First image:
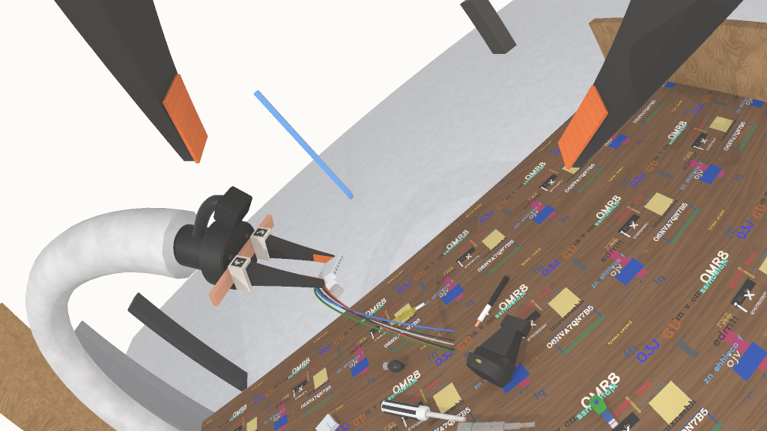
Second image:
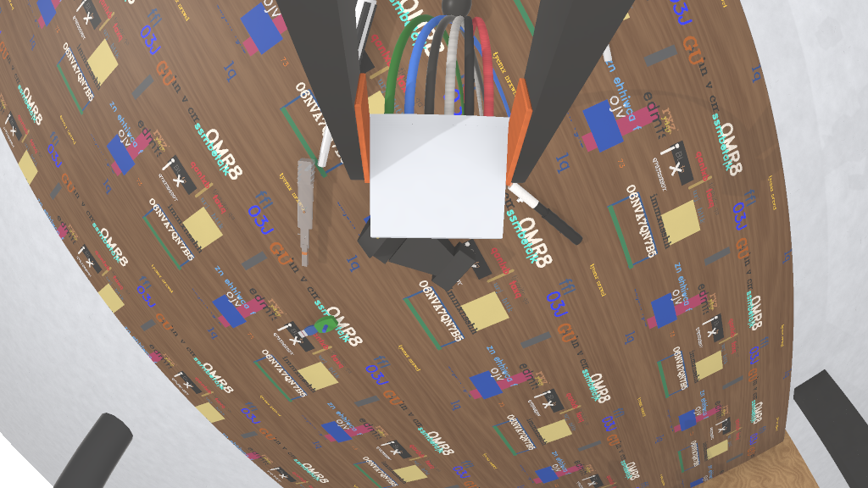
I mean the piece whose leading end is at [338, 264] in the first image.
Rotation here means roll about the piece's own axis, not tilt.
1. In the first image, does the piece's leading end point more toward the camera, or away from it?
toward
